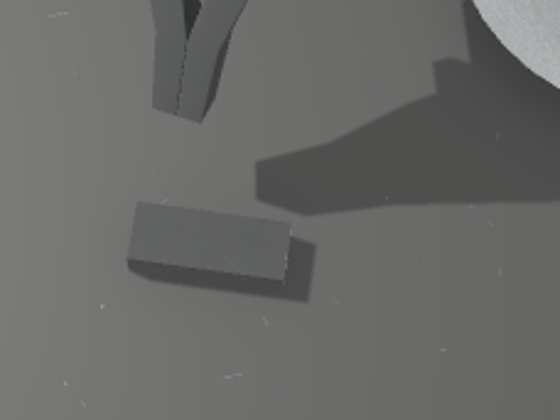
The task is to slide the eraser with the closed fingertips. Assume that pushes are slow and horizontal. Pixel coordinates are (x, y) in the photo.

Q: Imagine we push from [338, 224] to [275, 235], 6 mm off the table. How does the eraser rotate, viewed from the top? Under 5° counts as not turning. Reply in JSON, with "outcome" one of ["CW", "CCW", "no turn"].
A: {"outcome": "no turn"}
